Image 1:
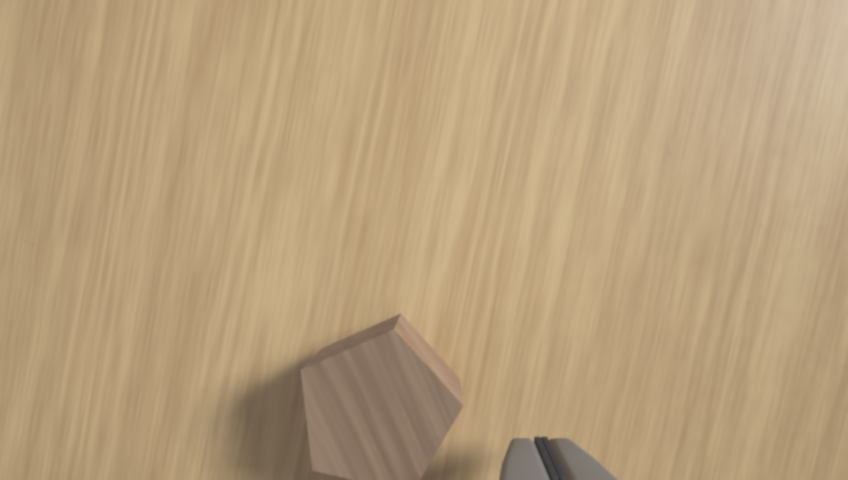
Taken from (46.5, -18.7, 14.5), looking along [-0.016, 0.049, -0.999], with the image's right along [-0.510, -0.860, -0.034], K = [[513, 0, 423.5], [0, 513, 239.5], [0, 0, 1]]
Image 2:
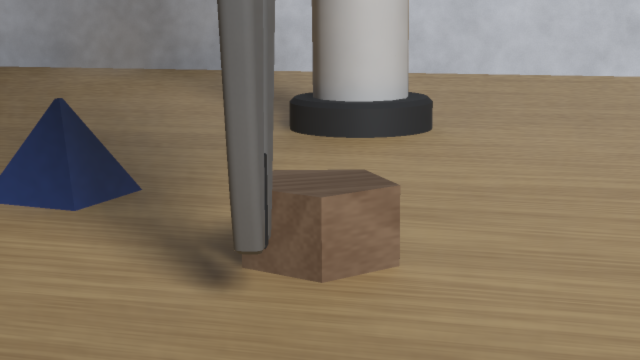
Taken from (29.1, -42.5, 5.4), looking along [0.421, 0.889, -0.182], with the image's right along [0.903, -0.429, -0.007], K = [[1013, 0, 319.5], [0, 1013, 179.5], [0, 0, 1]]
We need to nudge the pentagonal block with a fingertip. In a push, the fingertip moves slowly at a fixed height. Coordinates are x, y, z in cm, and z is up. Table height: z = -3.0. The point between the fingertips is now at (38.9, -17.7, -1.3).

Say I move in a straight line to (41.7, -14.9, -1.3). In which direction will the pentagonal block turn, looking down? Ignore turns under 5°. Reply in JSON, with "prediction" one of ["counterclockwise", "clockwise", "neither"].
{"prediction": "neither"}
